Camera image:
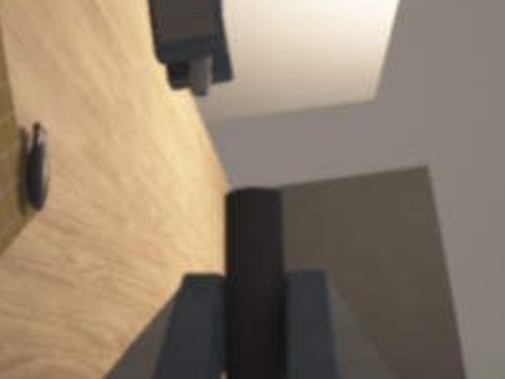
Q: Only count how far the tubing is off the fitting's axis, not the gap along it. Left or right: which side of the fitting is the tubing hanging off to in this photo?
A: right

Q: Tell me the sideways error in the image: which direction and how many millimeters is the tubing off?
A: Right, 9.3 mm

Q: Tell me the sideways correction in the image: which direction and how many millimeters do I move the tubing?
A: Left, 9.3 mm

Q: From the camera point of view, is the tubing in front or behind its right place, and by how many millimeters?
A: In front, 10.9 mm

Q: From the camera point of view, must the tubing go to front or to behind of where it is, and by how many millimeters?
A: To behind, 10.9 mm
